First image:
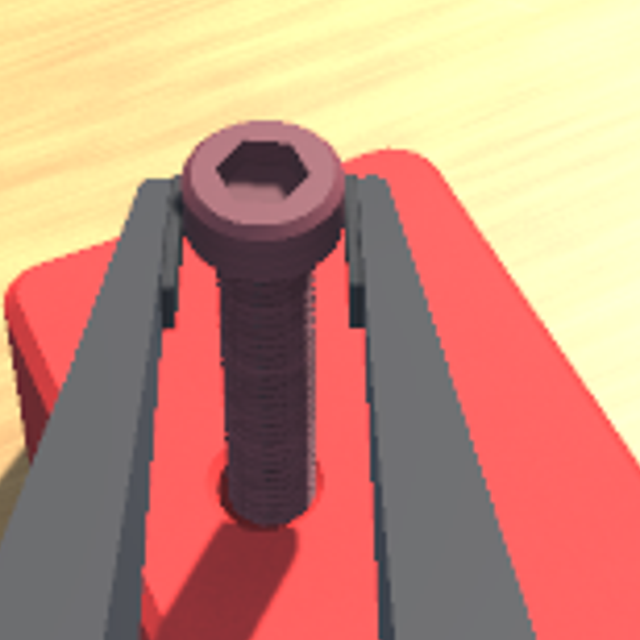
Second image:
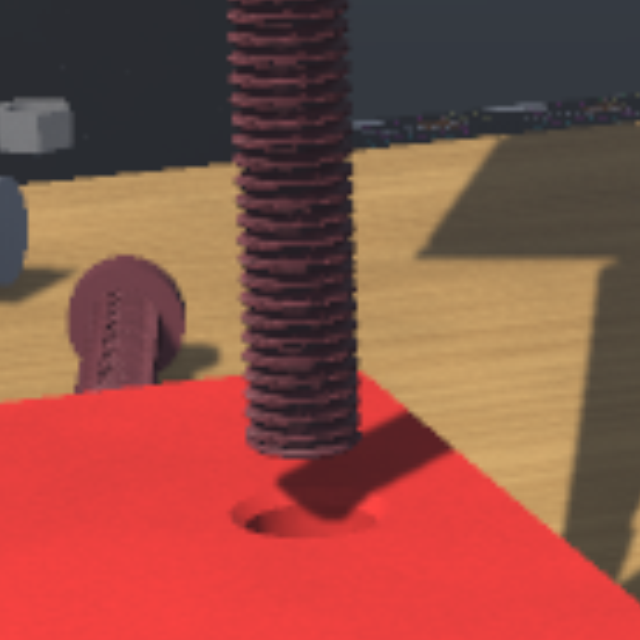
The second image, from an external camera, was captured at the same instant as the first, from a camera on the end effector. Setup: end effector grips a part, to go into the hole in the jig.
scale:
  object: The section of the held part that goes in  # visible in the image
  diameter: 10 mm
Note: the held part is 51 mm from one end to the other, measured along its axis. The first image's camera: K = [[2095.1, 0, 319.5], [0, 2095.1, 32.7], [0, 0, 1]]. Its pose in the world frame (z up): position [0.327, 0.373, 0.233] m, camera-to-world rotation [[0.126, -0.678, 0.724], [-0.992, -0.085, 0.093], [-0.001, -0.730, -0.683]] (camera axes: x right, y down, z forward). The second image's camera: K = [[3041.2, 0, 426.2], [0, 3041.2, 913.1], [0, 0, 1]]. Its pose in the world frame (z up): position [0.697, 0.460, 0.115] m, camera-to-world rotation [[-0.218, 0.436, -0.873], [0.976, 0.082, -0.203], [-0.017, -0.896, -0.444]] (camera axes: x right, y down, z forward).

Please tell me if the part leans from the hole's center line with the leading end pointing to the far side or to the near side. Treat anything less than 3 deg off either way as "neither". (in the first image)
neither
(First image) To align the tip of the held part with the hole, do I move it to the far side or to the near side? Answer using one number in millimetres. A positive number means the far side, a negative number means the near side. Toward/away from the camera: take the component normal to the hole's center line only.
4
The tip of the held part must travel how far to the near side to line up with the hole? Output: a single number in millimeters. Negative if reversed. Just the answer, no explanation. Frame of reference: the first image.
-4
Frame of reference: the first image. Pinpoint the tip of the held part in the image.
[272, 490]
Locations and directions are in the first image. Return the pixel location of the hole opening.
[264, 481]
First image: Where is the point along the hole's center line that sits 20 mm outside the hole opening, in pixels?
[261, 372]
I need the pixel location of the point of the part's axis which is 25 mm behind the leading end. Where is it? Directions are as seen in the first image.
[267, 348]
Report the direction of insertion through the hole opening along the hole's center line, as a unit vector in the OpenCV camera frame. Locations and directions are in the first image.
[0.00, 0.73, 0.68]
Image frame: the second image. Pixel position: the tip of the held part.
[303, 442]
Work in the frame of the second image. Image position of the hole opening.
[310, 511]
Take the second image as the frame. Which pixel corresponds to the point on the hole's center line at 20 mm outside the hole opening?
[302, 273]
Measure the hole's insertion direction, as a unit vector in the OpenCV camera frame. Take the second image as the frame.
[0.02, 0.90, 0.44]
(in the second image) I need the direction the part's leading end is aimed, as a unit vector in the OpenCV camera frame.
[0.02, 0.90, 0.44]
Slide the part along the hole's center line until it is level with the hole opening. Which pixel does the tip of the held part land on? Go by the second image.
[305, 494]
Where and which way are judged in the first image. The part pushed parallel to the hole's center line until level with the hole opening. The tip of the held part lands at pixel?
[272, 514]
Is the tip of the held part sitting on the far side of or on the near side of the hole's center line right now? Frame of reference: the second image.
Far side
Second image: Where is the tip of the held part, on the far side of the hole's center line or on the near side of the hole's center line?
Far side
